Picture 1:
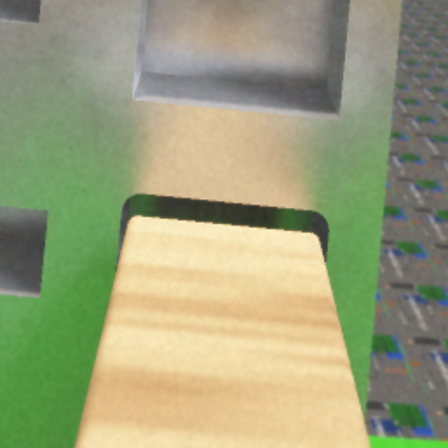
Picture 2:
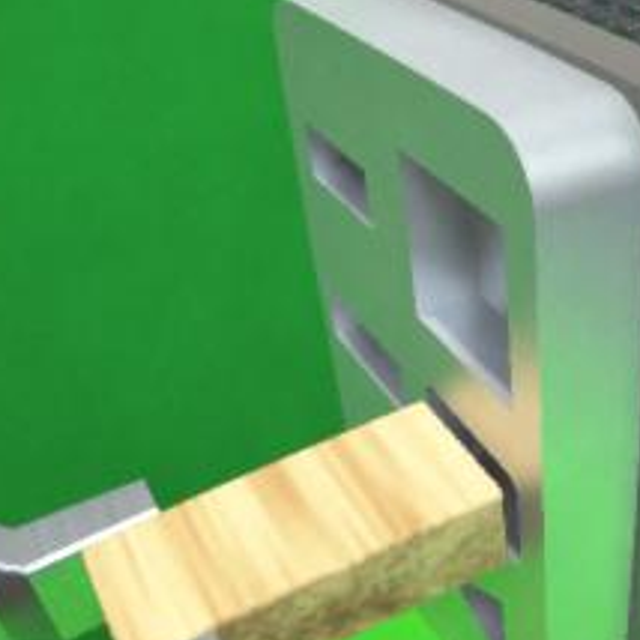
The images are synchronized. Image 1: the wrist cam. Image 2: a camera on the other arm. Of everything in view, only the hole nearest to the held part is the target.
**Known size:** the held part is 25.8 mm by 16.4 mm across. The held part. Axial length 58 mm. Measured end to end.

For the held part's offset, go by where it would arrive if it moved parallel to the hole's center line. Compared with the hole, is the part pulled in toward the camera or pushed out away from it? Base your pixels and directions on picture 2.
Pushed out
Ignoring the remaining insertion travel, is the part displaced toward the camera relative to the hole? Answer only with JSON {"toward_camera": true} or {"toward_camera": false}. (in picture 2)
{"toward_camera": false}
